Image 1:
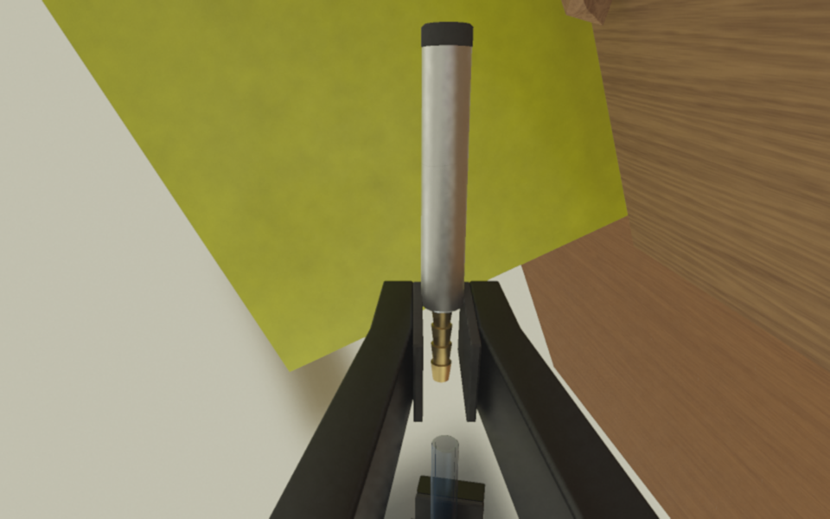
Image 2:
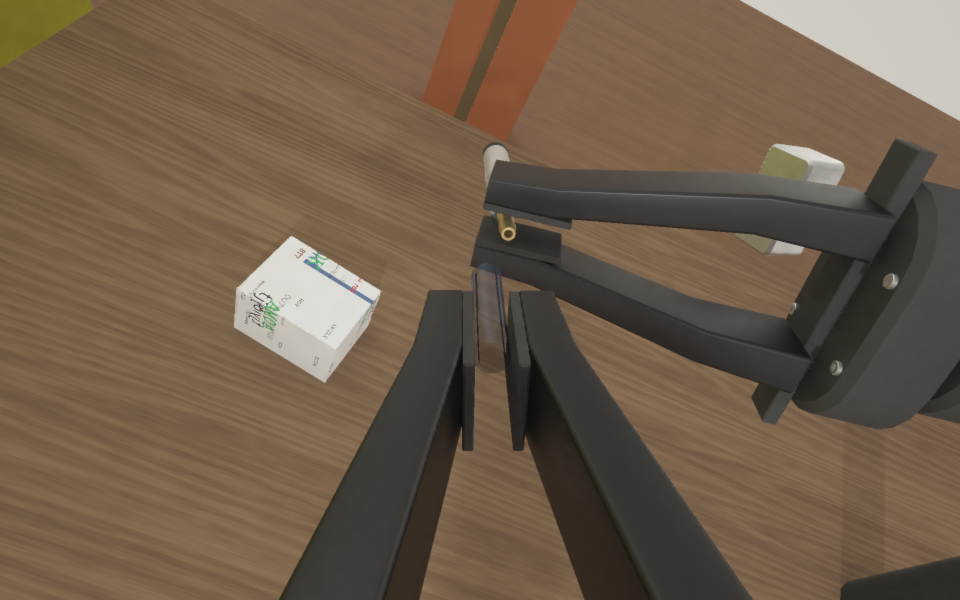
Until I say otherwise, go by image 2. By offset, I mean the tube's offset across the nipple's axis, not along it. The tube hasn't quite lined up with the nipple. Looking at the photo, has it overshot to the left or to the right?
It has overshot to the left.
